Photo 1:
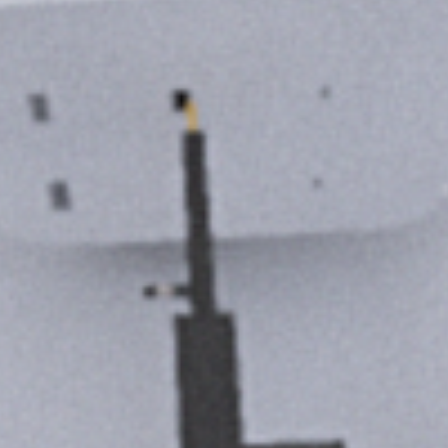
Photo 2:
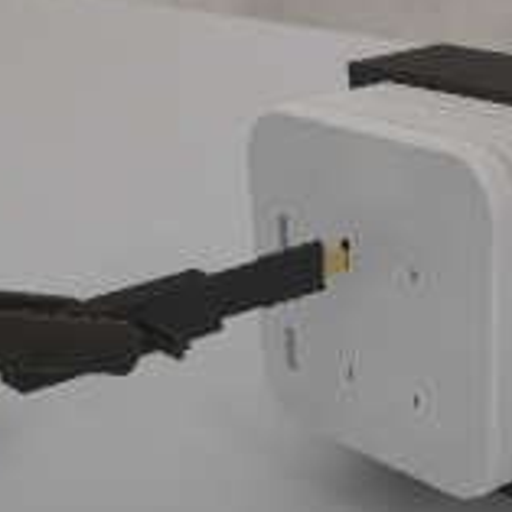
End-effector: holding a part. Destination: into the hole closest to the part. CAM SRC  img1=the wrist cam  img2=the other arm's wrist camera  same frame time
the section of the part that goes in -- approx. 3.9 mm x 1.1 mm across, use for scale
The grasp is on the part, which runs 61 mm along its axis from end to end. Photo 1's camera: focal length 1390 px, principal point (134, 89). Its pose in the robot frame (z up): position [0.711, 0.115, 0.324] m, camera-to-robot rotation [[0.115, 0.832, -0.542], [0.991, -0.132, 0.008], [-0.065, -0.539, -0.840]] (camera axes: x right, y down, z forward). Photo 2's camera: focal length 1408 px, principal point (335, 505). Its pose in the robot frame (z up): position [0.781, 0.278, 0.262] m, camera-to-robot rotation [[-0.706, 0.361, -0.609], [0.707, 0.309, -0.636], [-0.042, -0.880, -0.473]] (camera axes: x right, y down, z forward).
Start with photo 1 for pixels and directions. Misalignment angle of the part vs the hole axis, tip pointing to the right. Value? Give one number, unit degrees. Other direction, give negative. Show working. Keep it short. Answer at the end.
Tip at (191, 106)
30 mm back along its center line: (205, 356)
If it were straight, that would be at (205, 356)
The difference has a component of 0.0 px to the right
At about 9.86 px/mm, that's 0.0 / 9.86 = 0.0 mm
Its back end leans asin(0.0 / 30) = 0° that way
=> 0
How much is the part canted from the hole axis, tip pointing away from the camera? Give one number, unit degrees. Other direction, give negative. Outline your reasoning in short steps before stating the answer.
If it were straight, the part would be seen about 58° from end-on
It's seen about 58° from end-on
Its back end leans 58 - 58 = 0°
=> 0
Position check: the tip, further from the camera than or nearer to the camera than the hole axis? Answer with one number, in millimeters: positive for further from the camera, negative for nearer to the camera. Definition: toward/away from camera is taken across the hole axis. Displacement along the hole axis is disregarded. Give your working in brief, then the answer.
Photo 1: tip at (191, 106), hole at (181, 100)
Photo 2: tip at (346, 257), hole at (345, 253)
Let g be the gap along the axis, d the offset away from photo 1's camera, and s the offset to the right in photo 1
s ≈ 1.1 mm
In photo 1 it looks 0.6 mm out along the axis: 0.85 g + 0.53 d = 0.6
In photo 2 it looks 0.6 mm across the axis (down is positive): 0.92 d + 0.39 s = 0.6
Solving: g = 0.6 mm, d = 0.2 mm
=> 0.2
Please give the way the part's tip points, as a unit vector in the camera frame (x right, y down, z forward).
[-0.03, -0.84, 0.54]
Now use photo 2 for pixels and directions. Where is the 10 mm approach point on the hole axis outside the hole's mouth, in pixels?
(296, 268)
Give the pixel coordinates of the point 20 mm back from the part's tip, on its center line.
(246, 287)
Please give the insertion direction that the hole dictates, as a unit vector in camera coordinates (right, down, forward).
[0.77, -0.33, 0.55]
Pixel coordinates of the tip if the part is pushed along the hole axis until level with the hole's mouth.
(349, 256)
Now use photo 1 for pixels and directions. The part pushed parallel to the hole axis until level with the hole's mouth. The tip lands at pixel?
(190, 101)
